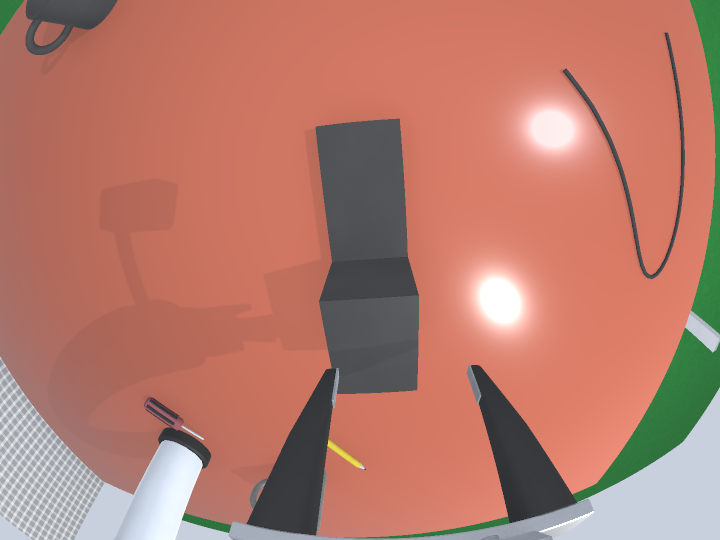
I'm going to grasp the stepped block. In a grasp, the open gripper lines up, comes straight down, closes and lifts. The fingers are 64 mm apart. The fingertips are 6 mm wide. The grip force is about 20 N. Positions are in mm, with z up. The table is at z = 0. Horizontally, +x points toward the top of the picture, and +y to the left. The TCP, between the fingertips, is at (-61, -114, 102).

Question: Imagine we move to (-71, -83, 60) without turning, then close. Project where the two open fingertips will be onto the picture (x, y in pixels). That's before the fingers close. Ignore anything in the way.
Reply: (298, 335) and (400, 335)

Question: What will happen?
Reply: A finger hits the stepped block on the way in.

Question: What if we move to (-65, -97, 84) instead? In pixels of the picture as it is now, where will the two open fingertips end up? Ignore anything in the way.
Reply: (313, 352) and (429, 352)

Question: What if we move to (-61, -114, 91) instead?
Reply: (341, 357) and (462, 354)
